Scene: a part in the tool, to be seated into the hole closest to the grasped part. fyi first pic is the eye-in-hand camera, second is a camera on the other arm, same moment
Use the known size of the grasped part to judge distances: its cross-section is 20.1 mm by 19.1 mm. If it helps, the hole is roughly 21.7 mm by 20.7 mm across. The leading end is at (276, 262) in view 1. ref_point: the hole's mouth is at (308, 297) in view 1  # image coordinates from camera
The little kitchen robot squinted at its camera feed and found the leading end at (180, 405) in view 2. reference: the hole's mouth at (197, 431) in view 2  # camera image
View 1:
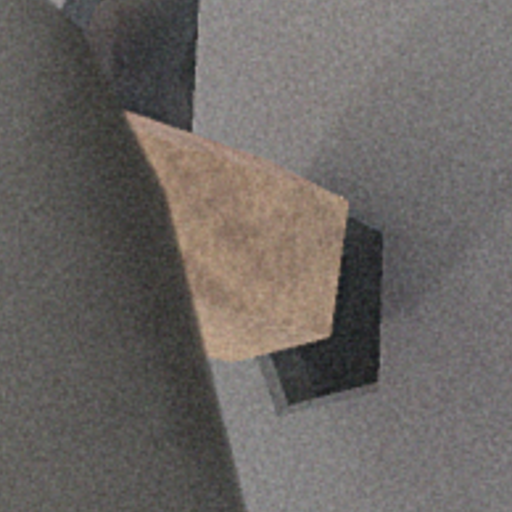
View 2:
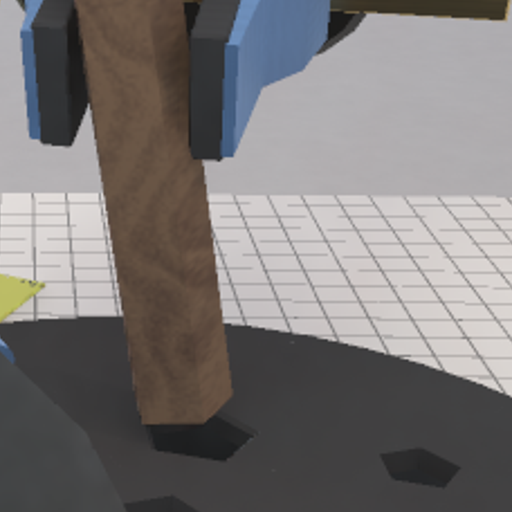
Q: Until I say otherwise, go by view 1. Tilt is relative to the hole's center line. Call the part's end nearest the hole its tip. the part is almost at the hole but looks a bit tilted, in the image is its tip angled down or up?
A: its tip is angled down.
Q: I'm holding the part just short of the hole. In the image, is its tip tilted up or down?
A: Down
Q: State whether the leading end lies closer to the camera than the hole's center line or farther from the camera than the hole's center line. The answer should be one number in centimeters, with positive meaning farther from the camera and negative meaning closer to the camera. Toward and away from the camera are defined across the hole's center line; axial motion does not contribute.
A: -0.2
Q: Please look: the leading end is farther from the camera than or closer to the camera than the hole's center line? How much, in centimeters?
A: 0.2 cm closer
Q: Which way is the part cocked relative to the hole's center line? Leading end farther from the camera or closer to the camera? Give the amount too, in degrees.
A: 6° farther
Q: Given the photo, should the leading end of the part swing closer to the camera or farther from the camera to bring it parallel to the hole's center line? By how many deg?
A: 6° closer
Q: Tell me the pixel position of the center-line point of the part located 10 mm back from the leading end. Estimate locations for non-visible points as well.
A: (200, 239)
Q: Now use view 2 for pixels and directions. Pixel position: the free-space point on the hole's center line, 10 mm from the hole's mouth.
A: (200, 388)
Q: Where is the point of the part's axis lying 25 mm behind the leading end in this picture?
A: (164, 292)
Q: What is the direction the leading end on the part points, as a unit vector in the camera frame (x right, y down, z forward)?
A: [0.19, 0.91, 0.37]
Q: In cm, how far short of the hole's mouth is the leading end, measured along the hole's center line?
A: 0.6 cm
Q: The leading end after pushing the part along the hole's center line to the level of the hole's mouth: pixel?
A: (179, 429)
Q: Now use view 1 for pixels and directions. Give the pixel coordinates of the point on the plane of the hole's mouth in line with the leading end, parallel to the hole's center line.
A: (321, 265)
